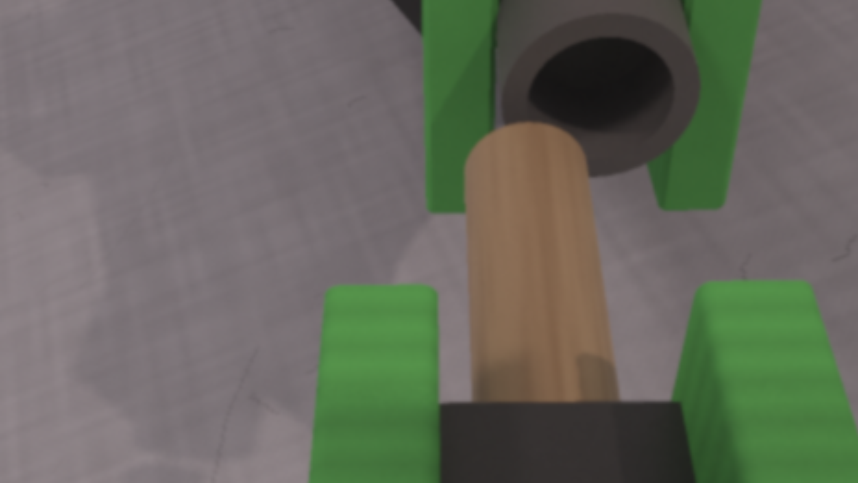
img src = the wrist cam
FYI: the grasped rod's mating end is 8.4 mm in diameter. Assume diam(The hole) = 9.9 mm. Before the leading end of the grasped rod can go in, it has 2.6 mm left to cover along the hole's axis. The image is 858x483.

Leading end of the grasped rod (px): [525, 172]
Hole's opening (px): [600, 100]
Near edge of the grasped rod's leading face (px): [517, 123]
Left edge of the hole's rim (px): [527, 112]
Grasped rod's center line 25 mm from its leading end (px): [550, 464]
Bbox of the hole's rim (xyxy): [526, 37, 674, 158]
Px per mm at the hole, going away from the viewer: 12.1
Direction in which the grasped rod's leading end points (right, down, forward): [0.03, -0.74, 0.67]
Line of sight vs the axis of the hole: 36.3°
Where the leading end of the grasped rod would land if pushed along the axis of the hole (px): [523, 148]
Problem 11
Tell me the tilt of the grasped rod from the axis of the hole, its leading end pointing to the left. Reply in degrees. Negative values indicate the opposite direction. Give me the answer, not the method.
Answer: 0.0
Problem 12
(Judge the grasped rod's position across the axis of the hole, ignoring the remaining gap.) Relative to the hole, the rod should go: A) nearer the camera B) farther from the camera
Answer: A
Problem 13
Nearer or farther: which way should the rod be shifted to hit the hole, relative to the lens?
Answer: Nearer
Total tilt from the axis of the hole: 0.0°
